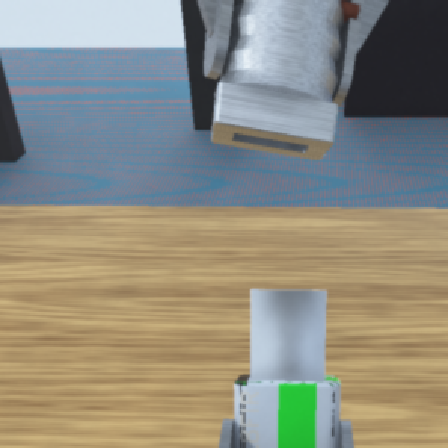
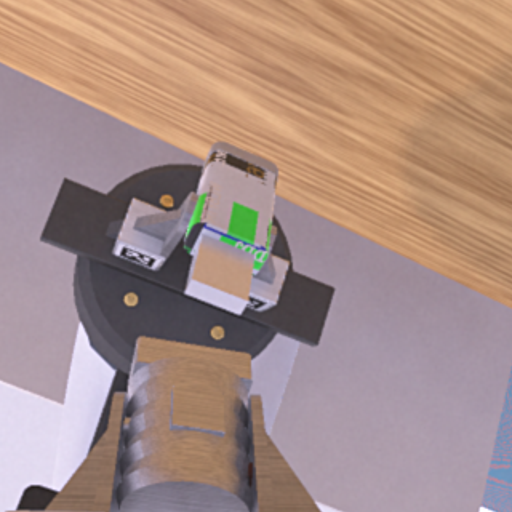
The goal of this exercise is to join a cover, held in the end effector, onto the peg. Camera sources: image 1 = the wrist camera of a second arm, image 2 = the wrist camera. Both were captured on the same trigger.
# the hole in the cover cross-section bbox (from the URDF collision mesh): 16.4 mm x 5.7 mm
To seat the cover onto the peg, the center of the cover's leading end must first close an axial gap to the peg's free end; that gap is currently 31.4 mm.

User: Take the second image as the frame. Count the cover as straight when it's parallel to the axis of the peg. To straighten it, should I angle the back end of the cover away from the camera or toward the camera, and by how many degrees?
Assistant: Away from the camera, 5 degrees
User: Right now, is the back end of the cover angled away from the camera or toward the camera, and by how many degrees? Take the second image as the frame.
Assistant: Toward the camera, 5 degrees
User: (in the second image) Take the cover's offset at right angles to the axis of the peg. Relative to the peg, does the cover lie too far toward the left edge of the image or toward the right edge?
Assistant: It lies too far toward the left edge.
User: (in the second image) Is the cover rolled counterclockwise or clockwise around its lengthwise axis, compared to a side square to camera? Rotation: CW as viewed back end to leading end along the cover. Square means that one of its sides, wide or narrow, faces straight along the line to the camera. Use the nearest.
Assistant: Clockwise
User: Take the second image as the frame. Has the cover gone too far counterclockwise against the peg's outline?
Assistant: Yes
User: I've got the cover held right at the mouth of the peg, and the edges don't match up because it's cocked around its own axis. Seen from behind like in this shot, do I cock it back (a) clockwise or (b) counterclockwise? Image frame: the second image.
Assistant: a
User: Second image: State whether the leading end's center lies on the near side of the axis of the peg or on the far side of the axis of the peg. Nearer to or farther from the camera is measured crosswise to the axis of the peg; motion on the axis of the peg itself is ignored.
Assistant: Near side
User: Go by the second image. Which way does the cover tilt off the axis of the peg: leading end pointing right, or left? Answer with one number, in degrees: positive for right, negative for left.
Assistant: -7
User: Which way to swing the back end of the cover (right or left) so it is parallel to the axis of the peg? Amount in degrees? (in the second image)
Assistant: Left, 7 degrees
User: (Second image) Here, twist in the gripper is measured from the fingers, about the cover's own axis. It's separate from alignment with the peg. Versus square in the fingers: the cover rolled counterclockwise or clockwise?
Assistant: Clockwise
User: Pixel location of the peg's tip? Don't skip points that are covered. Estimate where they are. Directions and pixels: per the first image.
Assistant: [288, 289]
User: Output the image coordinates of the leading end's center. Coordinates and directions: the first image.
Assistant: [270, 143]
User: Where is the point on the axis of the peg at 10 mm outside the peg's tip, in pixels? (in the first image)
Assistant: [289, 242]
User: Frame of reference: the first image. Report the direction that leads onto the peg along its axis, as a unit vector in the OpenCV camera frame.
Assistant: [-0.01, 0.99, 0.15]
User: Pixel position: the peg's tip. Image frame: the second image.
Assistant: [216, 297]
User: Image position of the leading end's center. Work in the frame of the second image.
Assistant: [189, 368]
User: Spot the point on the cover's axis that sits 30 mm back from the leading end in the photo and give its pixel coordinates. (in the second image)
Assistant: [186, 475]
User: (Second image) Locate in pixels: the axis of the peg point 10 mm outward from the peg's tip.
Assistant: [211, 323]
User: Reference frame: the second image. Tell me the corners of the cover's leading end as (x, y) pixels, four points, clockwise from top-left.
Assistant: [138, 335], [251, 353], [235, 398], [128, 382]
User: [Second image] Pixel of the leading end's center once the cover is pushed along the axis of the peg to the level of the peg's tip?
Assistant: [208, 278]
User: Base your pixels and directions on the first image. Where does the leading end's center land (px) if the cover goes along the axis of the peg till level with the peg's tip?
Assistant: [269, 288]
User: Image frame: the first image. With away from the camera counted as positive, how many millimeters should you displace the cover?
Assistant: -5 mm
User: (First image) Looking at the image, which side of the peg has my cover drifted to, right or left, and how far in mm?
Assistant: Left, 4 mm
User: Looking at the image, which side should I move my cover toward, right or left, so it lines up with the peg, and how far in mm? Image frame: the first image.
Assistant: Right, 4 mm
